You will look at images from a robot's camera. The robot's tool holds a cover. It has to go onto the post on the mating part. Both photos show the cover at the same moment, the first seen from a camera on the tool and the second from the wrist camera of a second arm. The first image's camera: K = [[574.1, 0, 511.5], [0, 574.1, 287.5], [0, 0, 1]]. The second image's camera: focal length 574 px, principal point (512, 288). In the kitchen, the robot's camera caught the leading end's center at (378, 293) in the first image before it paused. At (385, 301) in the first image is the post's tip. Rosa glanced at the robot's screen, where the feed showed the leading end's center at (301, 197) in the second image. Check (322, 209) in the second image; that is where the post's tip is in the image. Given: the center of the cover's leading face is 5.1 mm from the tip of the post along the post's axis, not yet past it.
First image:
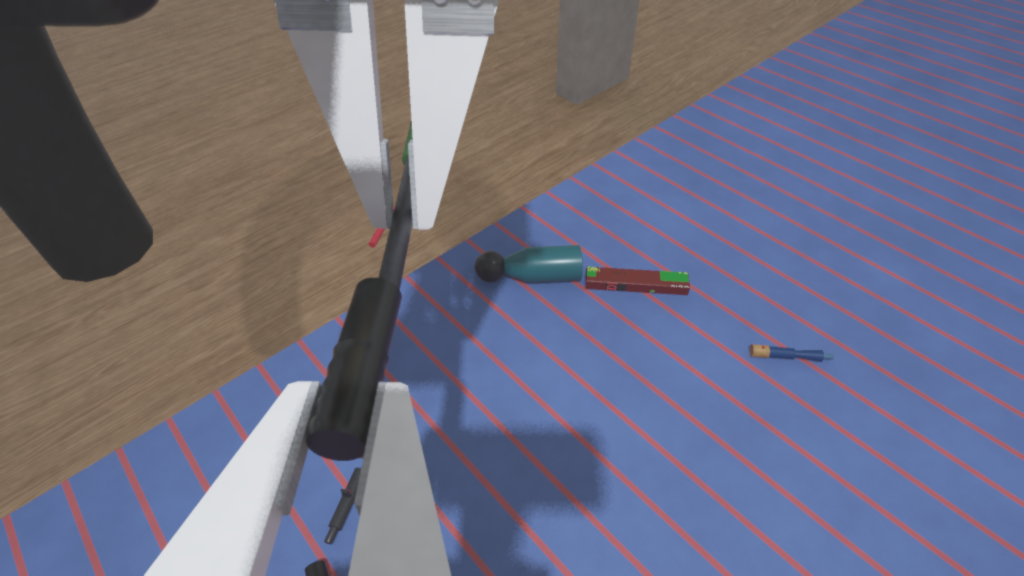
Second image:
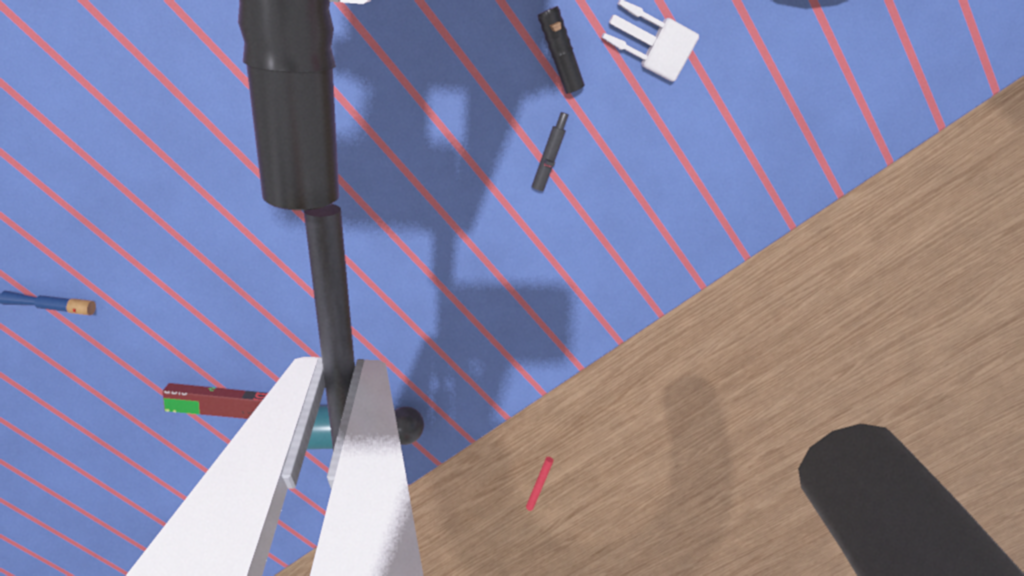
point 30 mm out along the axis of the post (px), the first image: (363, 405)
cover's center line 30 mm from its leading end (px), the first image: (347, 404)
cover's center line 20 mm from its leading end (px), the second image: (289, 50)
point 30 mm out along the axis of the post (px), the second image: (300, 4)
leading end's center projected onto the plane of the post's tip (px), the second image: (305, 229)
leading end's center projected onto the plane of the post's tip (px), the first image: (382, 278)
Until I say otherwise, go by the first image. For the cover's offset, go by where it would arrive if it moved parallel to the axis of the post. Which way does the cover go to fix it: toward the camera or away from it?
Away from the camera, 8 mm.
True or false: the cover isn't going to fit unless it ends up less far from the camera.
False
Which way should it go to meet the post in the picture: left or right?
Right
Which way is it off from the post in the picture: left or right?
Left
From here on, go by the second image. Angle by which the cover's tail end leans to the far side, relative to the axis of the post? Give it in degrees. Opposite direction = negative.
-1
